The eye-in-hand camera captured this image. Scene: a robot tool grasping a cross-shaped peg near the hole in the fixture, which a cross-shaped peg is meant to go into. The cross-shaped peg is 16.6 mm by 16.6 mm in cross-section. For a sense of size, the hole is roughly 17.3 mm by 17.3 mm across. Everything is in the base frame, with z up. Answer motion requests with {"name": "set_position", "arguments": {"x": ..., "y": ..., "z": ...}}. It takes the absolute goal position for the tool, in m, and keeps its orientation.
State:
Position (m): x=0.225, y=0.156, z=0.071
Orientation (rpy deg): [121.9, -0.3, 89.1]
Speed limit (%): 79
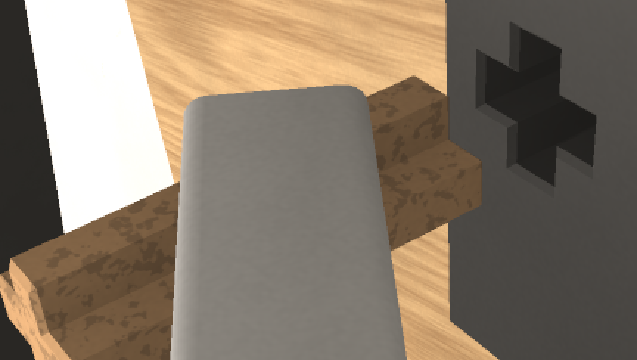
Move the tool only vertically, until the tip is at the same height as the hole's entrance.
{"name": "set_position", "arguments": {"x": 0.225, "y": 0.156, "z": 0.062}}
